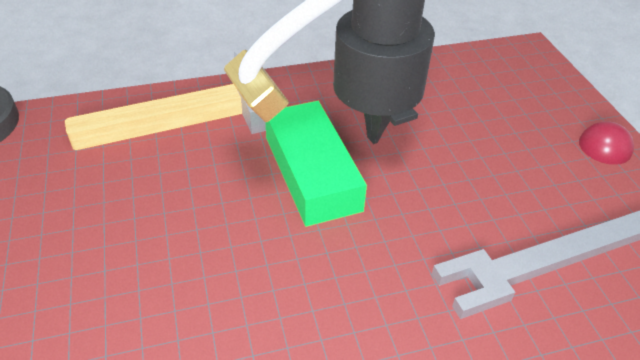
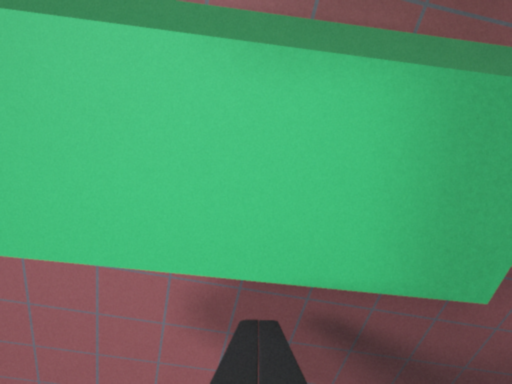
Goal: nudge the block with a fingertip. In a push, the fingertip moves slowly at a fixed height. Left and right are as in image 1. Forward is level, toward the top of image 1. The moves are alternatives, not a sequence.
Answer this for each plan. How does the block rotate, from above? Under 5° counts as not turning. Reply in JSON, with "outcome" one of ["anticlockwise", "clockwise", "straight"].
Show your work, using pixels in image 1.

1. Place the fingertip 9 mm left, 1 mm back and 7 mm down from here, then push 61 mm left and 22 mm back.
Center of mass: [312, 159]
Path: [361, 146] to [293, 161]
Looking along the push, its line passes 10 mm right of the center of mass.
Pushing on the right turns it counterclockwise.
Answer: {"outcome": "anticlockwise"}

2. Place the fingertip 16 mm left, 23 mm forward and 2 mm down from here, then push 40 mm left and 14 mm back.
Center of mass: [312, 159]
Path: [353, 124] to [310, 134]
Looking along the push, its line passes 35 mm right of the center of mass.
Pushing on the right turns it counterclockwise.
Answer: {"outcome": "anticlockwise"}
